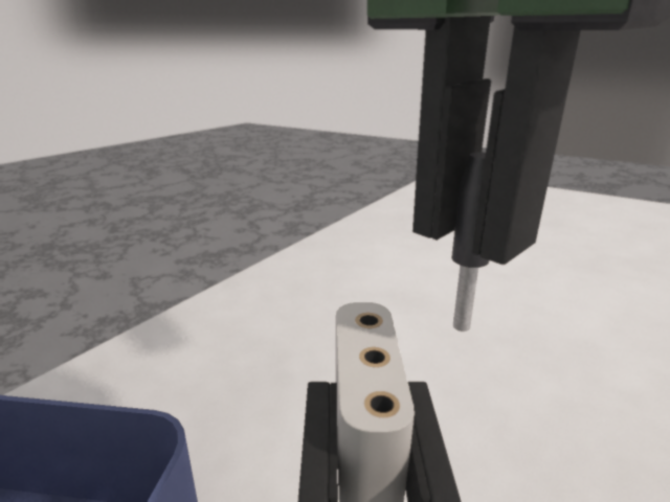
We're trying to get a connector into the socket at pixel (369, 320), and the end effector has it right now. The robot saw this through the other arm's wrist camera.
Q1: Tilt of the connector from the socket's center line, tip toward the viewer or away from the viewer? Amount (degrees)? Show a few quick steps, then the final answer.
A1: If it were straight, the connector would be seen about 55° from end-on
It's seen about 56° from end-on
Its back end leans 56 - 55 = 1° away from the viewer, so its tip points toward the viewer
Final answer: toward, 1 degree
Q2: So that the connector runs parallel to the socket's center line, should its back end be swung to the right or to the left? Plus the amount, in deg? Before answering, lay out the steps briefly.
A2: Tip at [461, 328]
30 mm back along its center line: [477, 206]
If it were straight, that would be at [480, 207]
The difference has a component of 3.0 px to the left
At about 5.13 px/mm, that's 3.0 / 5.13 = 0.6 mm
Its back end leans asin(0.6 / 30) = 1° that way, so its tip points to the right
Final answer: right, 1 degree
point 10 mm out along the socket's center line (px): [370, 284]
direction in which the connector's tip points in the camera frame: [0.02, 0.90, 0.43]
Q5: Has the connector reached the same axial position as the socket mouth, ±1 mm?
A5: yes
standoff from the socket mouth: 0.2 mm
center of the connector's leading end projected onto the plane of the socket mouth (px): [461, 329]
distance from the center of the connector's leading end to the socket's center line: 21.5 mm
